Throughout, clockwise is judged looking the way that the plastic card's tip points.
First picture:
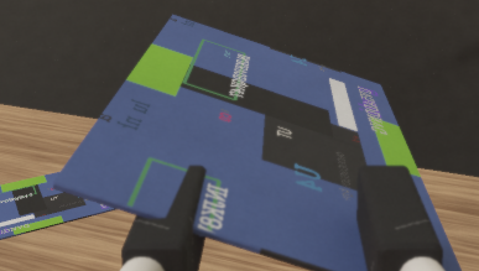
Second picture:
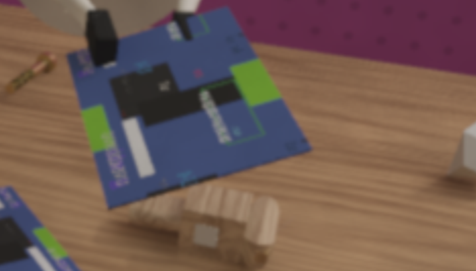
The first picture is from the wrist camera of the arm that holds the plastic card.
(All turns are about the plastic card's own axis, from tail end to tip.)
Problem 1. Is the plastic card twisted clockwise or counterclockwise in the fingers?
clockwise
